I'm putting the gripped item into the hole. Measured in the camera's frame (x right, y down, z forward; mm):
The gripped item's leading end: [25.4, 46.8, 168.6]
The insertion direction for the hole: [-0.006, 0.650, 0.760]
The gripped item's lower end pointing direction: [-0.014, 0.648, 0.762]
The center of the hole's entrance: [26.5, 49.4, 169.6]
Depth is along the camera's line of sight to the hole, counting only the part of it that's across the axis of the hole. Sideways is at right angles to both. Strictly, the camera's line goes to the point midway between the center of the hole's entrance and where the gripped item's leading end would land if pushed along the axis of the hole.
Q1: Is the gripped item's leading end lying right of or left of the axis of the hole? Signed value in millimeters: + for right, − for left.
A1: -2

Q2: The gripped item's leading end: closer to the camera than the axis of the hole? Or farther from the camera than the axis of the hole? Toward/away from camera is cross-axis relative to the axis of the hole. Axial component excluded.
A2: farther

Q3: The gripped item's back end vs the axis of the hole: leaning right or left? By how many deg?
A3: 0 degrees
